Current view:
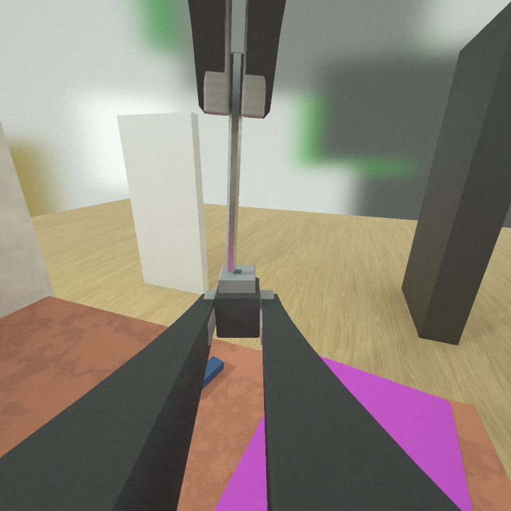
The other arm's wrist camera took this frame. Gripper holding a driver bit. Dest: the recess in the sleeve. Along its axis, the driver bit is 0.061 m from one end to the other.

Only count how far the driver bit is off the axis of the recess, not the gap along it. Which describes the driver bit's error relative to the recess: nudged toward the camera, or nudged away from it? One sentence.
It's nudged toward the camera.
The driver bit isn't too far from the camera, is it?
No, it isn't.
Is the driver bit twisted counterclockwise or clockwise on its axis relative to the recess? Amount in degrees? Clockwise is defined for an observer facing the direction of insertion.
Unclear from this view: probably between 37° clockwise and 8° counterclockwise. I'd look again from closer, or from another side.
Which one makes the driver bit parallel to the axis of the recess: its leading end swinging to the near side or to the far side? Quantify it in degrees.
5° to the near side
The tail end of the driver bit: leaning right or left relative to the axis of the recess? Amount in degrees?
4° right
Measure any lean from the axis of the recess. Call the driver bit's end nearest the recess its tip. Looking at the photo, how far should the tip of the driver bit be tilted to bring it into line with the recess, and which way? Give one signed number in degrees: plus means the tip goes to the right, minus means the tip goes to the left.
4°
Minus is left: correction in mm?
2.6 mm
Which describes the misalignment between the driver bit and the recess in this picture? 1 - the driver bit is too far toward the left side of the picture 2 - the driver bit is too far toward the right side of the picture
1
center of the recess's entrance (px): (237, 271)
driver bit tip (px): (230, 270)
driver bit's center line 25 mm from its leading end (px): (232, 200)
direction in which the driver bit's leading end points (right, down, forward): [-0.07, 0.89, 0.45]
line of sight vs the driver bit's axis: 60°
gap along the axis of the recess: 1.3 mm
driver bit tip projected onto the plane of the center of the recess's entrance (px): (230, 273)
